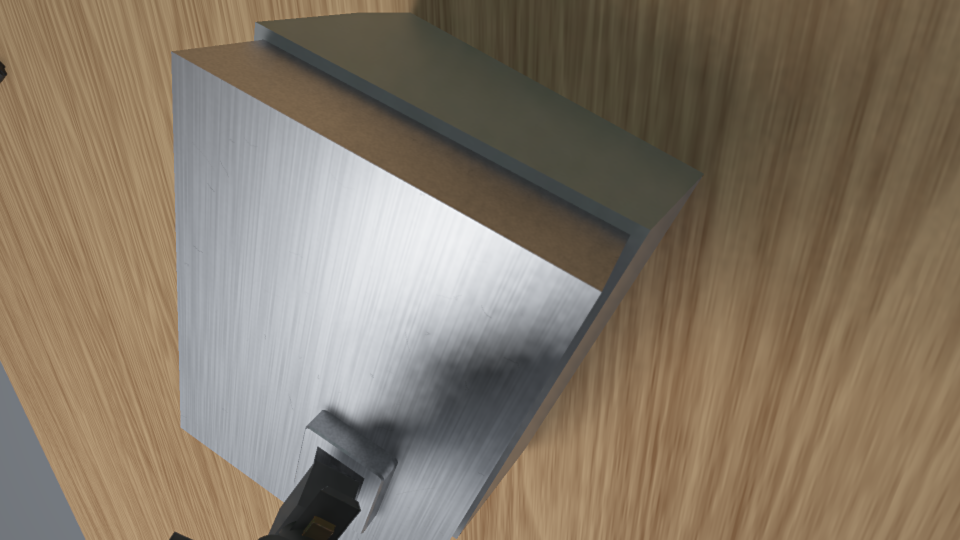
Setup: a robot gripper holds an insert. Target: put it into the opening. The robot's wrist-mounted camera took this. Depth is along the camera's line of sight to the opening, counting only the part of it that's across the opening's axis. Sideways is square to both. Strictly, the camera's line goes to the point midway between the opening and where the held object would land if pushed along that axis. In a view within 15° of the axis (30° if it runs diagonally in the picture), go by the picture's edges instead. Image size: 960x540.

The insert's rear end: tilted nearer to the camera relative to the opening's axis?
Yes
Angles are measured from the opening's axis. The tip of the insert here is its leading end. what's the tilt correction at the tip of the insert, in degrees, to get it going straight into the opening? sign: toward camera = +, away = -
+19°
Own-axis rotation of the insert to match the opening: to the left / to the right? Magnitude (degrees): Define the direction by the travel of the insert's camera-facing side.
14° left
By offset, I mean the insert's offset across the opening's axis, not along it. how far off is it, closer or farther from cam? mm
closer, 4 mm
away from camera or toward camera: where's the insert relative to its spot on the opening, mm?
toward camera, 4 mm
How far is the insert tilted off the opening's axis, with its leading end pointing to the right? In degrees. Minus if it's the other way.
-17
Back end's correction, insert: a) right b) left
b
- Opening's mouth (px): (334,483)
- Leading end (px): (320,493)
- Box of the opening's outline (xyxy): [307, 445, 364, 518]
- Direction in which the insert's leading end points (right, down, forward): [0.00, -0.39, 0.92]
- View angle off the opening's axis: 63°
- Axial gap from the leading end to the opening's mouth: 5 mm
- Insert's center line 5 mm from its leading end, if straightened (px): (301,515)
